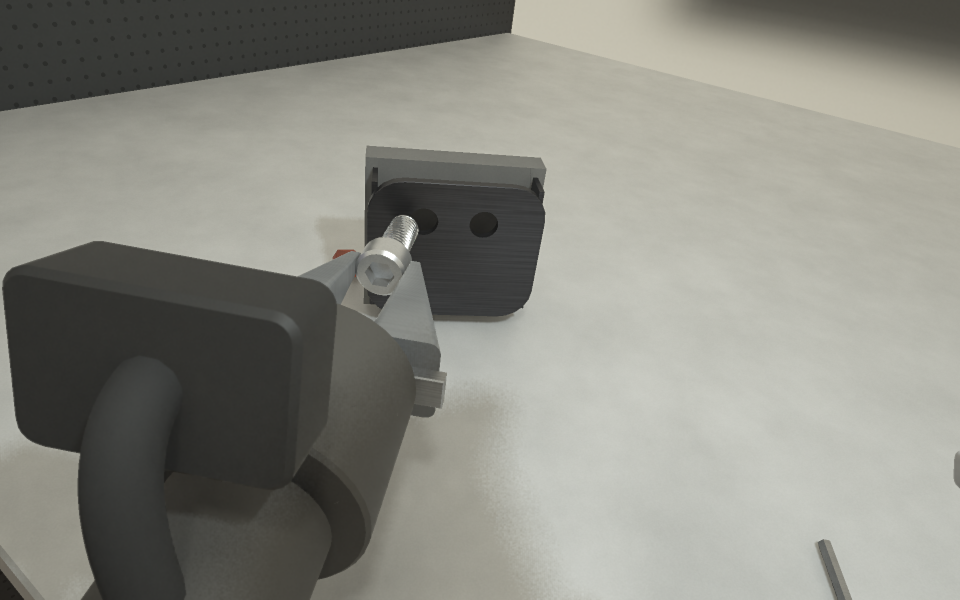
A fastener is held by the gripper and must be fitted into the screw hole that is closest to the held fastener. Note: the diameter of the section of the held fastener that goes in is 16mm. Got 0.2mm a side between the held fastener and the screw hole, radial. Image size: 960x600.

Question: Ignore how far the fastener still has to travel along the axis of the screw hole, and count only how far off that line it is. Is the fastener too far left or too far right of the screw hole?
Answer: left
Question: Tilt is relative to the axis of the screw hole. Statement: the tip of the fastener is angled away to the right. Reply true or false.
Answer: true
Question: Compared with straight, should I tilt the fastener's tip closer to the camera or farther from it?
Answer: Closer to the camera.
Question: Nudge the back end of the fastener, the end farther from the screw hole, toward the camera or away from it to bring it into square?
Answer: Away from it
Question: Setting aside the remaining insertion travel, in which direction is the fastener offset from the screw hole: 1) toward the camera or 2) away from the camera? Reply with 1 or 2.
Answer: 1
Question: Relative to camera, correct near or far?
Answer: Far
